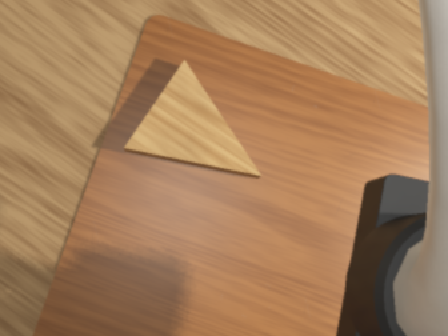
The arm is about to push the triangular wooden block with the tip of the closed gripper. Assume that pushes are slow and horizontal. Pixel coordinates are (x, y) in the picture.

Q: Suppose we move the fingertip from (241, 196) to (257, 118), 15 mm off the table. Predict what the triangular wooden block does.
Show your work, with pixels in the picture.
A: In the picture, it goes mostly up.
The center of mass is at (189, 129).
The push's line passes right of the center of mass.
Pushing up, right of the center of mass, turns it counterclockwise.
Answer: It slides, and turns counterclockwise by about 45° (seen from above).
